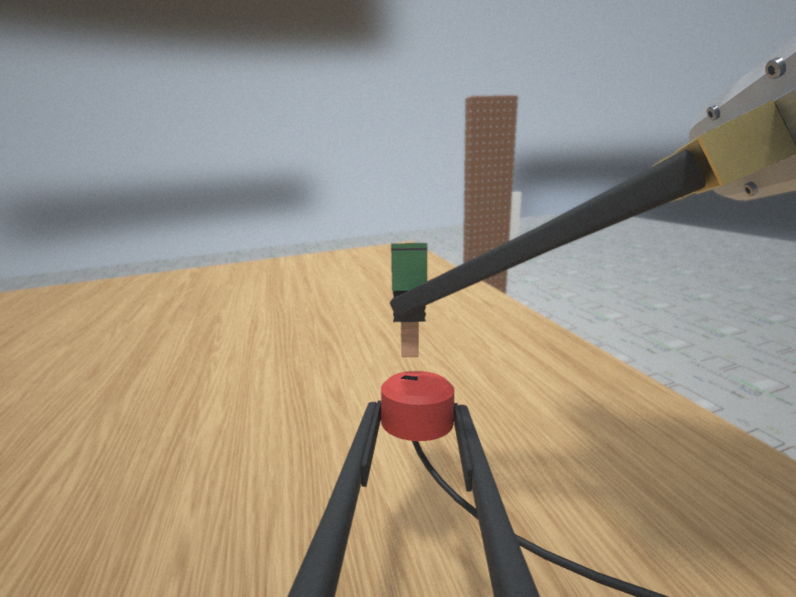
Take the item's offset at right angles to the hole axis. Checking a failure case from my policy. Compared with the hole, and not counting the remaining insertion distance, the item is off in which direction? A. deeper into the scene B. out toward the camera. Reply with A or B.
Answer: A
